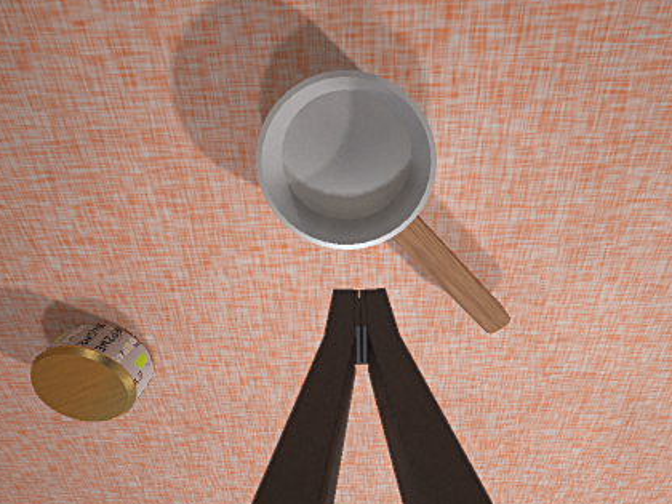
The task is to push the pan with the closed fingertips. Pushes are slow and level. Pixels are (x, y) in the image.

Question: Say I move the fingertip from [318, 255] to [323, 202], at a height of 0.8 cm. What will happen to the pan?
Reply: It slides, and turns clockwise by about 10° (seen from above).
